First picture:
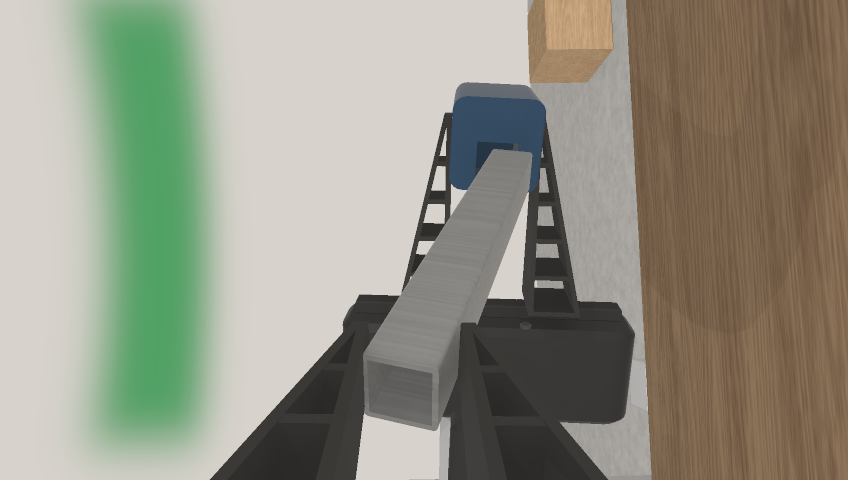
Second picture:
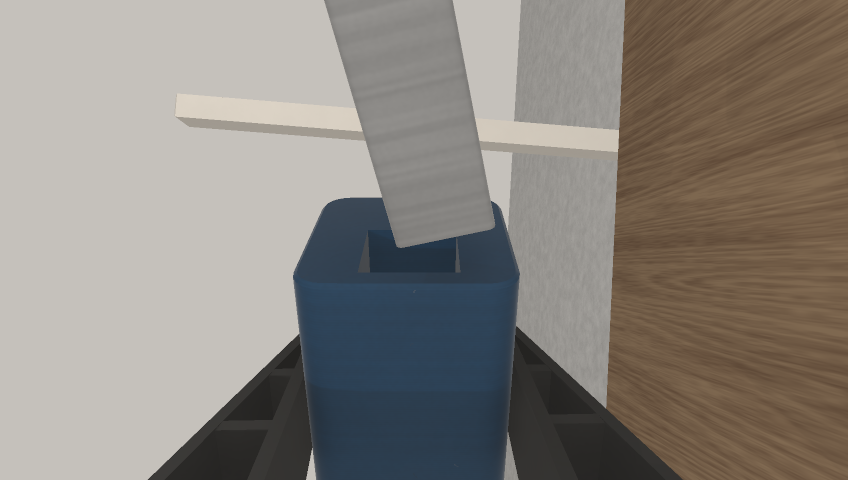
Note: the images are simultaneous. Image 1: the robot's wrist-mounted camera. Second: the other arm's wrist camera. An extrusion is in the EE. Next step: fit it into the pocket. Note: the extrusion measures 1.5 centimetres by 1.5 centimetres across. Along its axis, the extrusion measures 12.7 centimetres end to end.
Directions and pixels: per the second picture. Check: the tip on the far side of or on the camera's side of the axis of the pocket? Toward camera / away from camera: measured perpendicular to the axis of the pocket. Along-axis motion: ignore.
camera's side

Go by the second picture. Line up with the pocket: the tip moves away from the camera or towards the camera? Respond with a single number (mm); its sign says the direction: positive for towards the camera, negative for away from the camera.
-0.8

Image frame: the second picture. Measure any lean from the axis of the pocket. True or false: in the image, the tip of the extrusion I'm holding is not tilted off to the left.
True

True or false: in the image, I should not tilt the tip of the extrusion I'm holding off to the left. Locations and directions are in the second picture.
False

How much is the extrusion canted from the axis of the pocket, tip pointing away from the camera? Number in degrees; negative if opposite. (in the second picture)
+5

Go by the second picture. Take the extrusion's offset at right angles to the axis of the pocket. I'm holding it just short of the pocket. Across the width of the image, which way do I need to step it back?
To the left.
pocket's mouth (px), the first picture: [496, 162]
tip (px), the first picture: [510, 169]
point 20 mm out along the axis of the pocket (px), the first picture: [498, 176]
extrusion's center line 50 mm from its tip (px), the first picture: [483, 224]
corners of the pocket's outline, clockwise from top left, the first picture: [477, 141], [518, 143], [514, 183], [474, 181]
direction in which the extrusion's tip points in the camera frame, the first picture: [0.29, -0.43, 0.85]
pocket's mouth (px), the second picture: [410, 249]
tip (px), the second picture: [443, 215]
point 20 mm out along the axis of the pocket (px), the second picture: [408, 129]
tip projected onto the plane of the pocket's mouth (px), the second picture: [442, 251]
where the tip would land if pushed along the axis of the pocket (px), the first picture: [509, 165]

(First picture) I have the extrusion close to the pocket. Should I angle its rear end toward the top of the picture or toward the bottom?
Top

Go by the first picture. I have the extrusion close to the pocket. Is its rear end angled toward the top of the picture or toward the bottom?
Bottom

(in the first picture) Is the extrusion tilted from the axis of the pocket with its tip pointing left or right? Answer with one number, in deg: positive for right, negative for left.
+13

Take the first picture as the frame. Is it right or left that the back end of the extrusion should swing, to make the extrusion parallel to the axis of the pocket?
right
